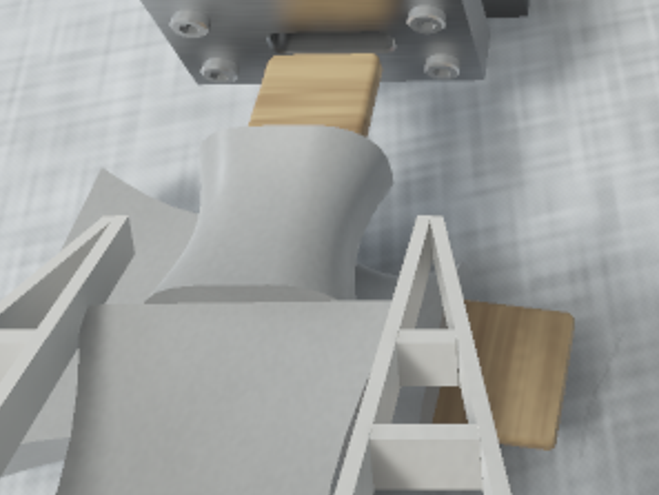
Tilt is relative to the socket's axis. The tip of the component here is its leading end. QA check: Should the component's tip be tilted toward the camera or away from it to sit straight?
The tip should be tilted 6° toward the camera.

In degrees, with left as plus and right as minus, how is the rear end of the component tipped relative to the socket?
+2°
